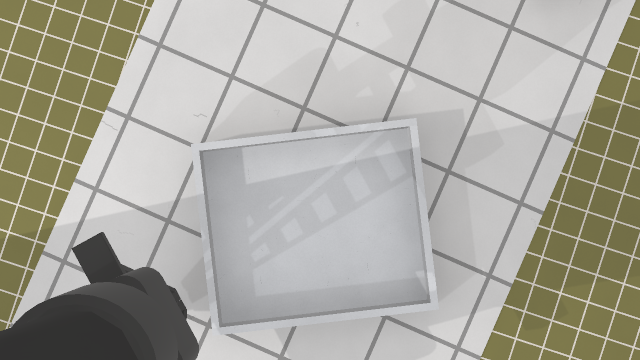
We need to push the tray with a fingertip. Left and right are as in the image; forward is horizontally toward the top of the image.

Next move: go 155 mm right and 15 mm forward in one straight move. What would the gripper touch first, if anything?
The tray
